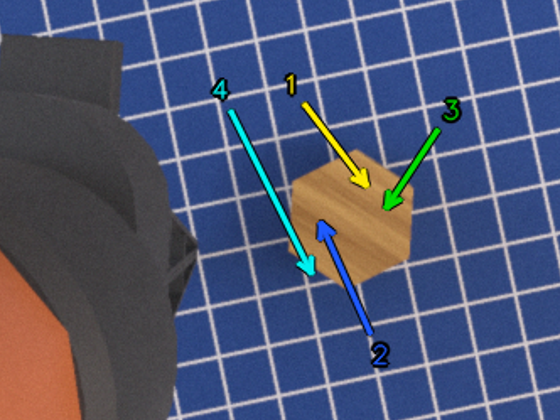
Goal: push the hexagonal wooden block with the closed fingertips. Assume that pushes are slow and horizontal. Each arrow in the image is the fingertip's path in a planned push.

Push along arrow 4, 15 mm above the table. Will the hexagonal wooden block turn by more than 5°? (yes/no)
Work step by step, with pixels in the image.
The push goes from (230, 111) to (311, 272).
In the image, it goes mostly down.
The center of mass is at (352, 215).
The push's line passes left of the center of mass.
Pushing down, left of the center of mass, turns it counterclockwise.
Answer: yes
